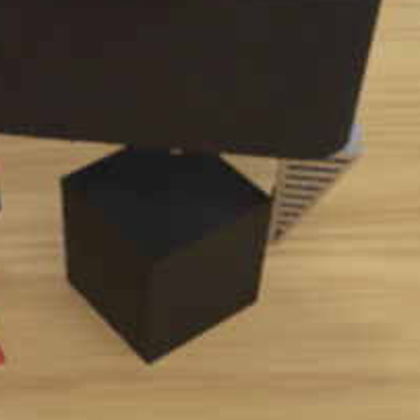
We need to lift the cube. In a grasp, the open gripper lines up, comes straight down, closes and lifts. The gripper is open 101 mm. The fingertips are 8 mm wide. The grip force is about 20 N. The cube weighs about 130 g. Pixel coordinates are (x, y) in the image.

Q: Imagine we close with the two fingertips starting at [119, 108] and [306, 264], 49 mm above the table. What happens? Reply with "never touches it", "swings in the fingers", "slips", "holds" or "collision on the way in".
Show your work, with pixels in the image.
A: Way in: clear.
The fingers overlap it by 3 mm from their tips.
Width at the pads: 51 mm
Once gripped, the pads press on it head-on.
Weight: about 130 g
Center of mass: [163, 242], 16 mm horizontally from the middle of where it's gripped
The pads can hold that.
Answer: holds
